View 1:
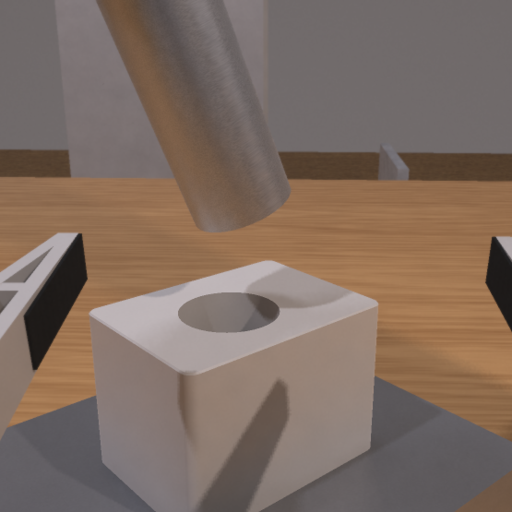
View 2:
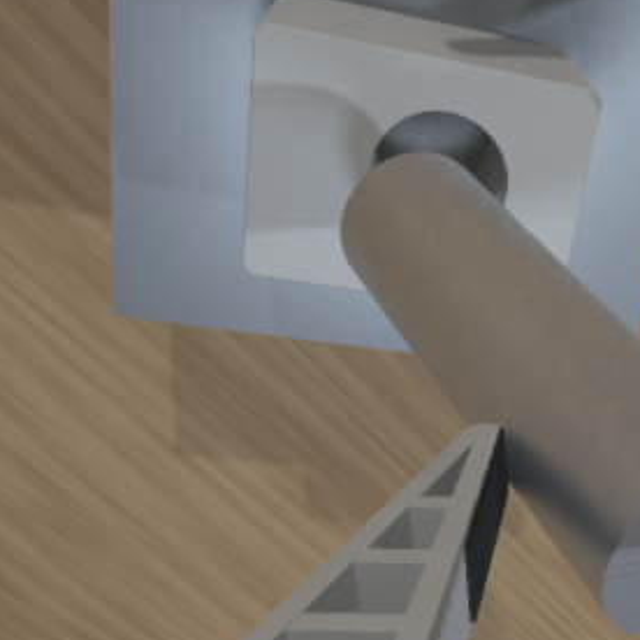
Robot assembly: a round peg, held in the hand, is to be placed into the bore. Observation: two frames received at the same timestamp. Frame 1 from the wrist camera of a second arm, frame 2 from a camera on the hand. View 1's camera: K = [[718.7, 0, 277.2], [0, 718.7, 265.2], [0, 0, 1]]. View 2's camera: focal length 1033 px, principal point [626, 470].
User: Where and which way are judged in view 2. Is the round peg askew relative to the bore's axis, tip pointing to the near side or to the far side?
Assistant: near side

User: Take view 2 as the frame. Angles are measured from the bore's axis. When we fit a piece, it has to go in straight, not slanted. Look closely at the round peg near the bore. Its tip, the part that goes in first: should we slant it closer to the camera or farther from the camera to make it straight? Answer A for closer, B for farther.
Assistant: B

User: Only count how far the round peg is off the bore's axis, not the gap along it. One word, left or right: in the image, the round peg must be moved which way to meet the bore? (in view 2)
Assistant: right

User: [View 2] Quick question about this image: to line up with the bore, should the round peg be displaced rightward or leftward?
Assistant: It should be displaced rightward.

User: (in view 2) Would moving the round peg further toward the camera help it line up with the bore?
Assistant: No

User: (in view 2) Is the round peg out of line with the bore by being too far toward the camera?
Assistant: Yes

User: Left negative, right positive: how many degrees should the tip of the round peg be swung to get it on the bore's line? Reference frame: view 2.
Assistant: 19°

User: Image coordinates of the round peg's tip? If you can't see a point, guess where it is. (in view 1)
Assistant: [242, 204]

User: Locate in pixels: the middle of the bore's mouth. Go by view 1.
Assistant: [229, 311]

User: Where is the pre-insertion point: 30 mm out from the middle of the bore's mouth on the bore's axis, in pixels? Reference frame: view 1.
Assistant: [227, 216]

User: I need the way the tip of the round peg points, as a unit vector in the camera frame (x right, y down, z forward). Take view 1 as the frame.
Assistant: [0.32, 0.82, 0.48]

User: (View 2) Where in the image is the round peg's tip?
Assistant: [414, 225]

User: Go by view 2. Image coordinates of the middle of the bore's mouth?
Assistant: [439, 181]

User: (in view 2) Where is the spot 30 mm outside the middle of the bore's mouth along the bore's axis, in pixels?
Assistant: [446, 223]

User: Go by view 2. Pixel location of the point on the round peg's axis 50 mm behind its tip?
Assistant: [525, 353]

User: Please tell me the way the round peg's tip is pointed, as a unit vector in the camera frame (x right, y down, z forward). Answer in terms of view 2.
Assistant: [-0.51, -0.58, 0.64]

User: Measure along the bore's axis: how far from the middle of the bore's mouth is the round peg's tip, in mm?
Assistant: 32.4 mm

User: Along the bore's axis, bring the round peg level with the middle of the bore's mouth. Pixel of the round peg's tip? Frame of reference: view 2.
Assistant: [411, 180]

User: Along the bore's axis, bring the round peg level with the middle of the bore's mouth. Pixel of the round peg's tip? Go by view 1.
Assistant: [243, 305]
